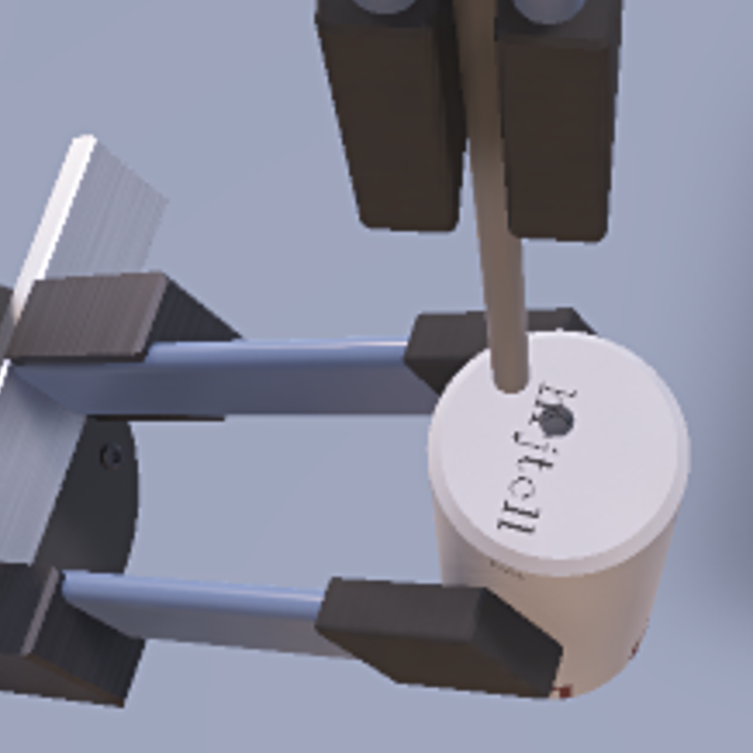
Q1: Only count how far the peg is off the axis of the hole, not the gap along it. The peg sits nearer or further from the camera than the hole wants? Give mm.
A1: Nearer, 6.2 mm.
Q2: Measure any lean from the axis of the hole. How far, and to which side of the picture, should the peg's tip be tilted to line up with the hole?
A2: 2° to the left
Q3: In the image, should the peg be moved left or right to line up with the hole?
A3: Right
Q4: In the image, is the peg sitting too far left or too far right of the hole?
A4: Left
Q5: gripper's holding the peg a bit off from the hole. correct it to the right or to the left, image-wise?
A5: to the right
